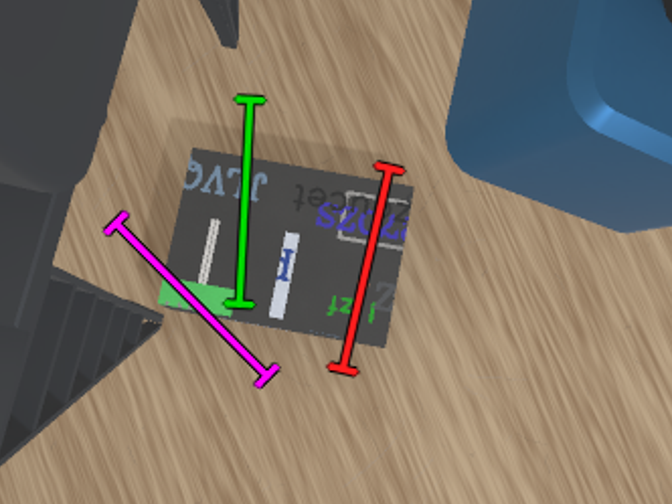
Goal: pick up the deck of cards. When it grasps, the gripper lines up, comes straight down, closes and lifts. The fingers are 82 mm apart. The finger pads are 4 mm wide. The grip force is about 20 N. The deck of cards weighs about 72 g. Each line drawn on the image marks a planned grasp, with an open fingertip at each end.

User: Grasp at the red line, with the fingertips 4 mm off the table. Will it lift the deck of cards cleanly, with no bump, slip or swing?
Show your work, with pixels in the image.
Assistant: Open fingertips: (342, 369) and (389, 168)
Way in: clear.
The fingers overlap it by 13 mm from their tips.
Width at the pads: 60 mm
Once gripped, the pads press on it head-on.
Weight: about 72 g
Center of mass: (290, 249), 30 mm horizontally from the middle of where it's gripped
The pads can hold that.
Answer: Yes.
